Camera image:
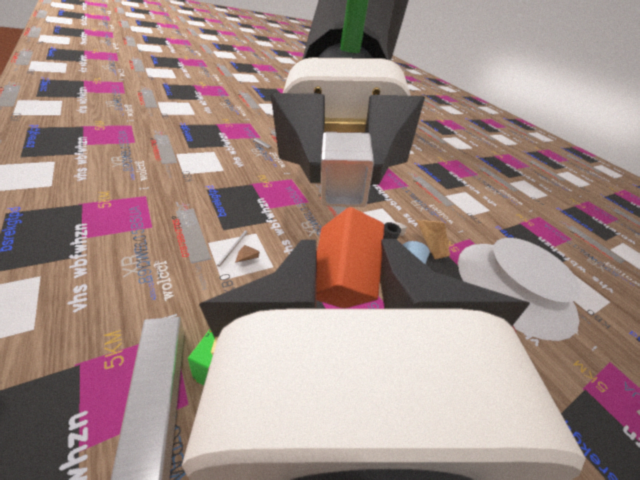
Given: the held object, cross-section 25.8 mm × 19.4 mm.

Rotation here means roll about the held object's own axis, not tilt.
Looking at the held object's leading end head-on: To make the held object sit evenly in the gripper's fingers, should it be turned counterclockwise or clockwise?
Clockwise

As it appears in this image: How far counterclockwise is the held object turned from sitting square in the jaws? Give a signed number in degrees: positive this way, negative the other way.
-29

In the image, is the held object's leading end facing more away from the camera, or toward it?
Away
